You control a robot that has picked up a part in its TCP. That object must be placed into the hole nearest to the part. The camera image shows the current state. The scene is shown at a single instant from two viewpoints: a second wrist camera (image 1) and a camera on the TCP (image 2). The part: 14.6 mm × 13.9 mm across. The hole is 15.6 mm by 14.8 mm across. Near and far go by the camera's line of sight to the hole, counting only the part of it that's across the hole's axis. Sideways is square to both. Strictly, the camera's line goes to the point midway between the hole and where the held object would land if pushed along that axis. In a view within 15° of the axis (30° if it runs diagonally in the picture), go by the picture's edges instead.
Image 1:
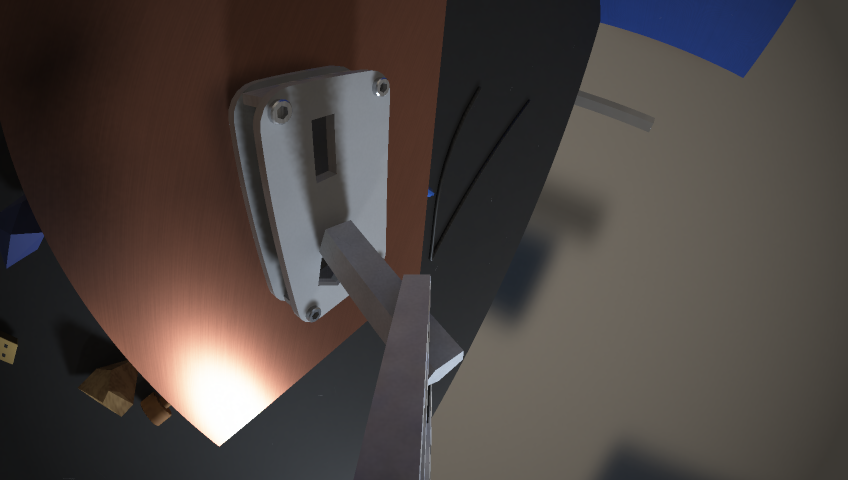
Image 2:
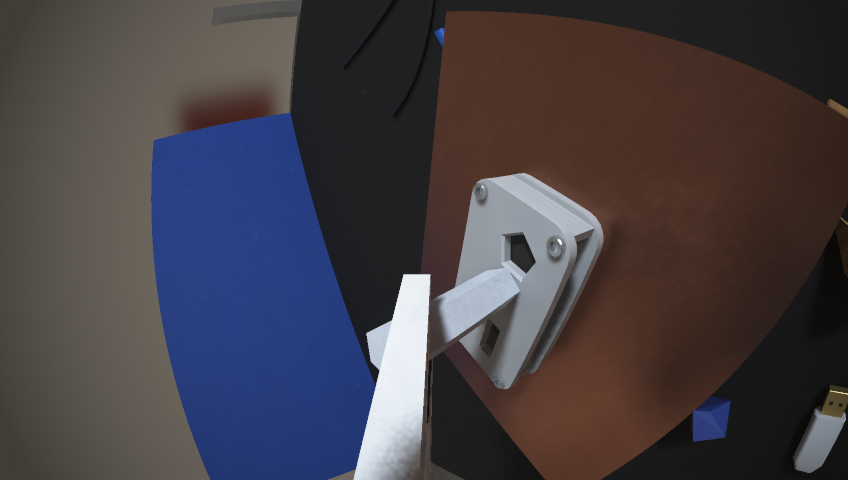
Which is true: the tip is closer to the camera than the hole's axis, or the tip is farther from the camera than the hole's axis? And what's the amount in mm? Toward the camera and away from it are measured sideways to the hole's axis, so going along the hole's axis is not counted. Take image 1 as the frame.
10 mm closer
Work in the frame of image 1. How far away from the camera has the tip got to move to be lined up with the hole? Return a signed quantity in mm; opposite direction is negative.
+10
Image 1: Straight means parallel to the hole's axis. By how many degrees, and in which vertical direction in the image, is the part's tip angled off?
17° up
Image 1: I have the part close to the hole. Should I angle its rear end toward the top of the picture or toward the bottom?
Top
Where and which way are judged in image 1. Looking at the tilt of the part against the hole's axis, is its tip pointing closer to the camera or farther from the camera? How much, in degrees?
2° farther
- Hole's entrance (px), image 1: [335, 266]
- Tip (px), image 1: [338, 238]
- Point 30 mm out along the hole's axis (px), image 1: [402, 309]
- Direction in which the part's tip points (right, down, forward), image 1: [-0.61, -0.62, 0.49]
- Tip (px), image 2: [500, 285]
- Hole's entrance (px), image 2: [516, 255]
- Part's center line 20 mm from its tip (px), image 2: [467, 307]
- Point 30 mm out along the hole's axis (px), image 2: [440, 281]
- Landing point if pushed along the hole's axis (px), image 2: [505, 283]
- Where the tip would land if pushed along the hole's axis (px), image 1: [333, 235]
